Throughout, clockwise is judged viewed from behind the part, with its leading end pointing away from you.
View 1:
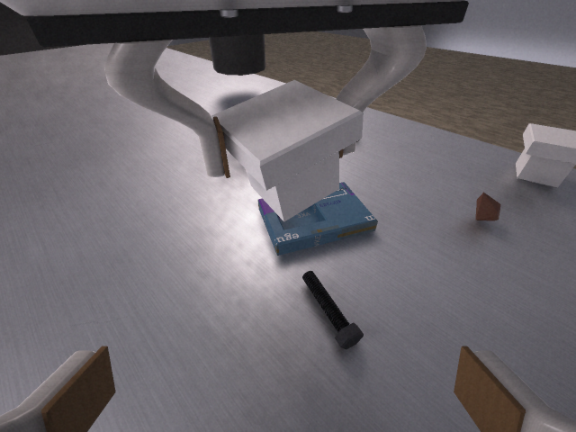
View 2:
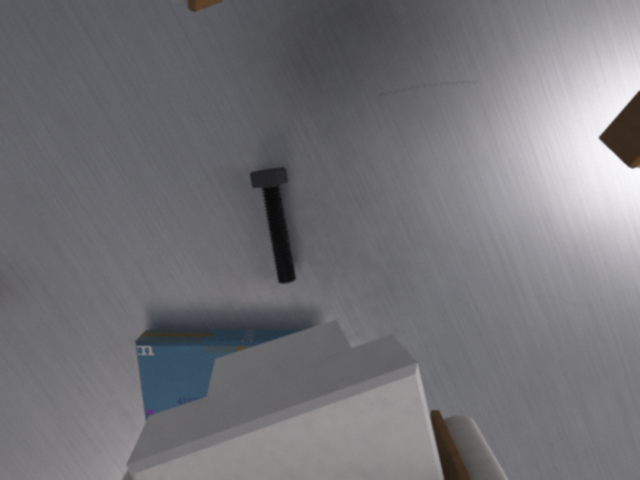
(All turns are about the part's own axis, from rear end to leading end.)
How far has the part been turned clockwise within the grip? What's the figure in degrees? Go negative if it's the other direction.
-15
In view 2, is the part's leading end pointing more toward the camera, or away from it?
away
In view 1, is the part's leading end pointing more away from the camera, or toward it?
away
